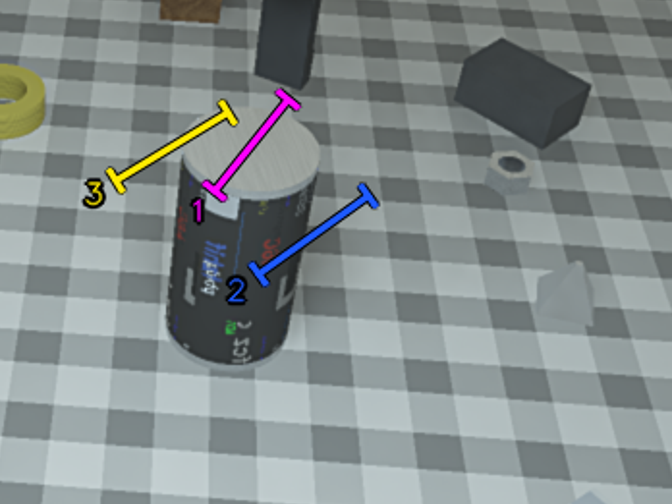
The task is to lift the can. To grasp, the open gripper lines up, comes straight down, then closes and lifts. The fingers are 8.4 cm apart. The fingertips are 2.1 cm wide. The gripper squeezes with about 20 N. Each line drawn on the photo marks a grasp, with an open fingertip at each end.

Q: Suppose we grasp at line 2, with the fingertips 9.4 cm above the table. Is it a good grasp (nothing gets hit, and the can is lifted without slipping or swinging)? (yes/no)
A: no
